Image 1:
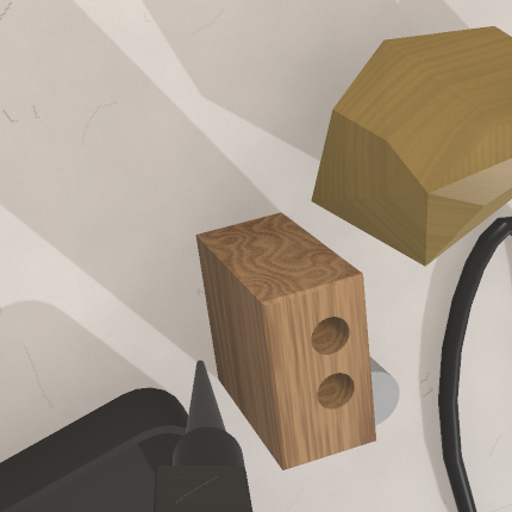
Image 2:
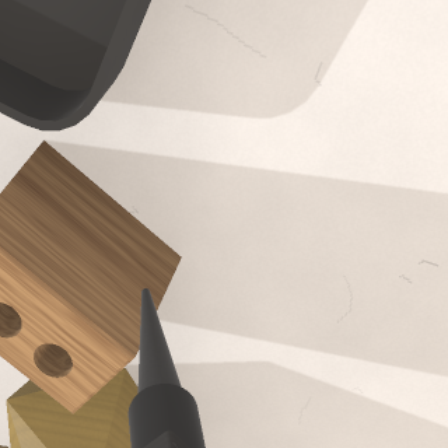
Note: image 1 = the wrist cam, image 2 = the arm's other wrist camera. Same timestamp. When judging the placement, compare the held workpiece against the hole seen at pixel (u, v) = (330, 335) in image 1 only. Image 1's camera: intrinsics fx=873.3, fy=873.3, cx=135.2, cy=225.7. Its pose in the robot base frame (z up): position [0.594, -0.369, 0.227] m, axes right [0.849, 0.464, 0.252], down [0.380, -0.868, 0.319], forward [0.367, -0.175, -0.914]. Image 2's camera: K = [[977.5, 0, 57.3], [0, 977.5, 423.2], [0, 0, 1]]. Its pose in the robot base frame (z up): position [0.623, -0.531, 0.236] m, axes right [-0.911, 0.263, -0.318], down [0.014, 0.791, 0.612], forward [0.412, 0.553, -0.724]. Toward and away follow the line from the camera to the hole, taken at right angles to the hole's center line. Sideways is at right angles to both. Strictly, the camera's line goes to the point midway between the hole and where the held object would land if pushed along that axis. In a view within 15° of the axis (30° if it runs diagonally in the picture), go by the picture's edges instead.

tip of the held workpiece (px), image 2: (145, 292)
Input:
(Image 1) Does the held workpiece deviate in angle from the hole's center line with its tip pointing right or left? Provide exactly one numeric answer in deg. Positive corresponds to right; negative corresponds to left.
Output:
8
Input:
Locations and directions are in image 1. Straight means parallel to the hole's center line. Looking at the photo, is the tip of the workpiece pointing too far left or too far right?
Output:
It's pointing too far right.
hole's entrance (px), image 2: (52, 360)
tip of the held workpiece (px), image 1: (200, 363)
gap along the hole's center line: 1.6 mm
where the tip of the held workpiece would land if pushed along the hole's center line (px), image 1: (198, 360)
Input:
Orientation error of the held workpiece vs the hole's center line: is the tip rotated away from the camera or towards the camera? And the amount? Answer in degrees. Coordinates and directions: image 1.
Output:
17° away
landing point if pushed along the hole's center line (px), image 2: (147, 288)
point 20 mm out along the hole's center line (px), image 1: (370, 374)
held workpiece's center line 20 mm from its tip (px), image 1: (202, 396)
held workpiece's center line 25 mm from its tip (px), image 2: (153, 346)
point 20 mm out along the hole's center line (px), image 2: (25, 408)
